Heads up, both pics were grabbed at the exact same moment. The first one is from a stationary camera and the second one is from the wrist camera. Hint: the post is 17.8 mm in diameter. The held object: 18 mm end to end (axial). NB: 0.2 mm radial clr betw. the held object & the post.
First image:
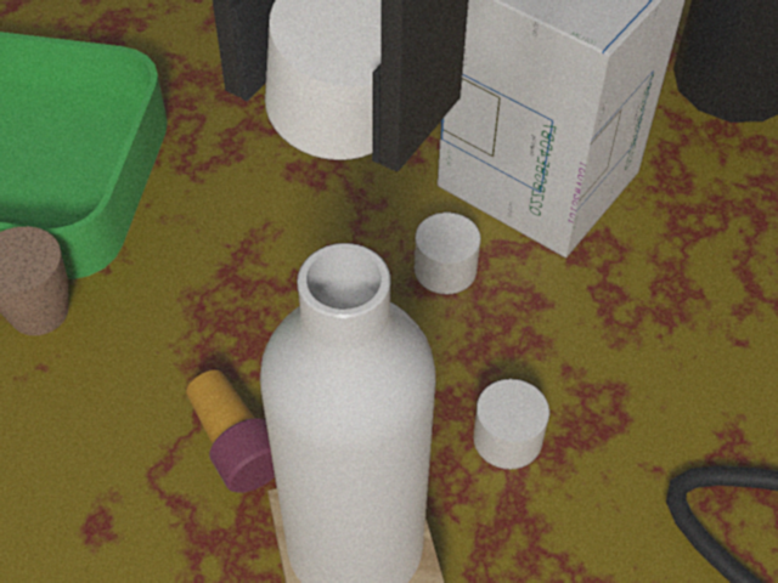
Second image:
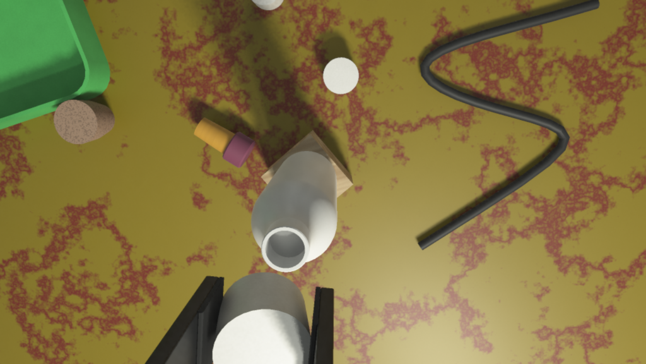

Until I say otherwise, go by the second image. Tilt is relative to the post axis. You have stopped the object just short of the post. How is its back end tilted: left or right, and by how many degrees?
Right, 10°
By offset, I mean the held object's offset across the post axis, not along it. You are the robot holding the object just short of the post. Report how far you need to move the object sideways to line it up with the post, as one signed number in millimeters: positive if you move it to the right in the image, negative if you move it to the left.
+1 mm
